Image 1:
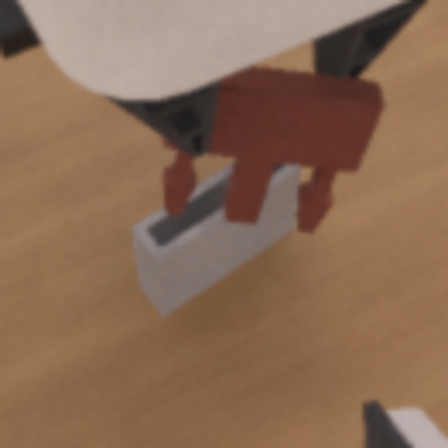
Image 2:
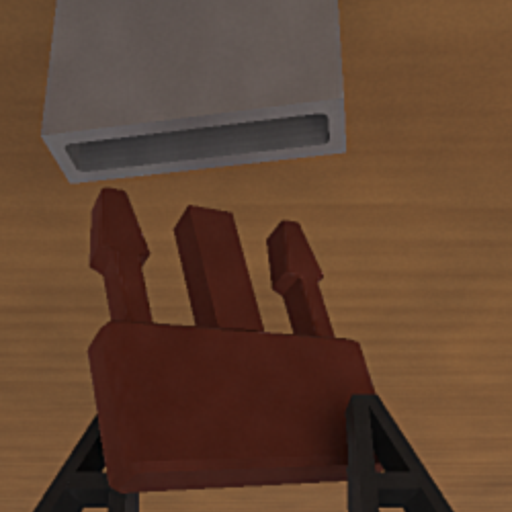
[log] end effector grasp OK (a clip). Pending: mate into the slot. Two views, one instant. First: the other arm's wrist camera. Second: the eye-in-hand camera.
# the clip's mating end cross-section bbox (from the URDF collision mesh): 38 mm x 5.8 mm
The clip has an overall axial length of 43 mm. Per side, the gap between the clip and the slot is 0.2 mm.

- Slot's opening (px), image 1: (217, 196)
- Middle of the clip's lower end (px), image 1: (239, 214)
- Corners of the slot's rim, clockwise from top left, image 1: (144, 229), (271, 148), (287, 165), (160, 248)
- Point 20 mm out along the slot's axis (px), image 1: (217, 150)
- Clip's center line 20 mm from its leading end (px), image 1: (256, 156)
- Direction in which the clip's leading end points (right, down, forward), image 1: [-0.07, 0.73, 0.68]
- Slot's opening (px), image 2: (196, 144)
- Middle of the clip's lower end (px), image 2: (202, 218)
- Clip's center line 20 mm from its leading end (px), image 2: (229, 328)
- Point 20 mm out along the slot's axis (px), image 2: (192, 263)
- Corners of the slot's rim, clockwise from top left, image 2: (62, 144), (327, 112), (330, 143), (78, 172)
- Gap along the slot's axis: 6.0 mm
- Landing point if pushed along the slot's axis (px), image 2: (202, 186)
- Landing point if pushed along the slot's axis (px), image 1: (238, 227)

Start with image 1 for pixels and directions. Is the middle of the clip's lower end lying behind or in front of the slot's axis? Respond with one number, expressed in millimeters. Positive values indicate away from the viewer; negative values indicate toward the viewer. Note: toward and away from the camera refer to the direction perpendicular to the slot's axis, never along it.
-8.1

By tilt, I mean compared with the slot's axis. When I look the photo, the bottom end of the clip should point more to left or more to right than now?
right

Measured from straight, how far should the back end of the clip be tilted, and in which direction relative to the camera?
8.9°, toward the camera

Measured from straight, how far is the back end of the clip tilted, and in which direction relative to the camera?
8.9°, away from the camera

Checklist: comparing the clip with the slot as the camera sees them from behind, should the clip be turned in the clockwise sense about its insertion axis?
No

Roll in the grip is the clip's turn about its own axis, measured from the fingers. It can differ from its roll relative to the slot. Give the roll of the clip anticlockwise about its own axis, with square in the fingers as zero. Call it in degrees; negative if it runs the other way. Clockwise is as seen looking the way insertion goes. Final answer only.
-29.0
